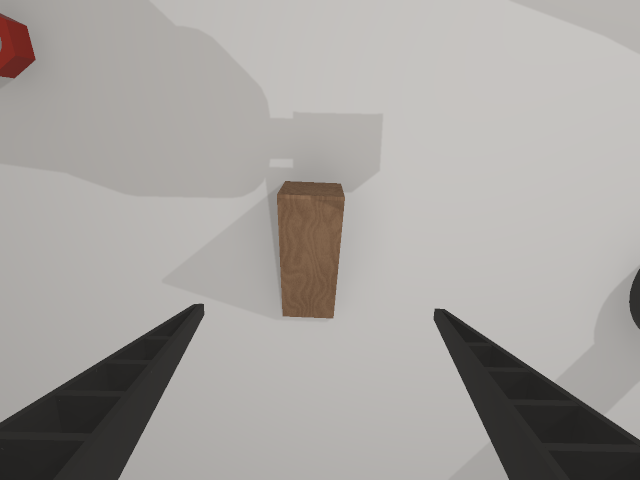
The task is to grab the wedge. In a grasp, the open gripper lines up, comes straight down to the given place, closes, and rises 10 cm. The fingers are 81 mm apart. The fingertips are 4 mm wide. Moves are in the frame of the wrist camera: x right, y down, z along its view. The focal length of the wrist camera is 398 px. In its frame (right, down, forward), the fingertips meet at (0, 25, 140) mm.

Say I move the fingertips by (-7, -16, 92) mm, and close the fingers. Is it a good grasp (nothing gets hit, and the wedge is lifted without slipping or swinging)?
No.

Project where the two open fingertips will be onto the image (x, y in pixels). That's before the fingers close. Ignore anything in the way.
(238, 254) and (377, 257)
